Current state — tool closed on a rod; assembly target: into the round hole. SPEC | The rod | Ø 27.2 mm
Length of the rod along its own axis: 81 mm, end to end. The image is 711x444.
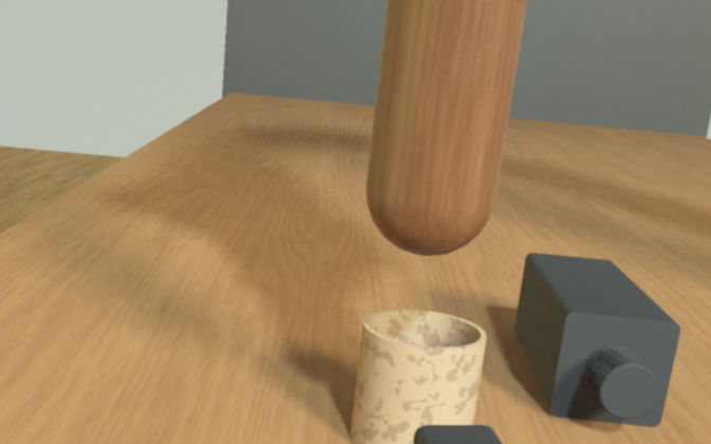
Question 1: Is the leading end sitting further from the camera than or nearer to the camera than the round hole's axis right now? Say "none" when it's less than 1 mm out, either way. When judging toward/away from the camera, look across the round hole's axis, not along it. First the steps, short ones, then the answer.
Leading end at [422, 252], round hole at [424, 327]
Gap along the axis ≈ 24.3 mm
Pushed straight in, it lands at [408, 358]
Its miss has a component of 32.0 px nearer to the camera
Scale that way ≈ 1.33 px/mm
Offset = 32.0 / 1.33 = 24.1 mm
Answer: Nearer
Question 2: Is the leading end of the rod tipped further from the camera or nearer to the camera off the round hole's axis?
Further
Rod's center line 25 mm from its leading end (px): [437, 136]
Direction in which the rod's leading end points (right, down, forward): [-0.09, 0.94, 0.33]
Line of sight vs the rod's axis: 75°
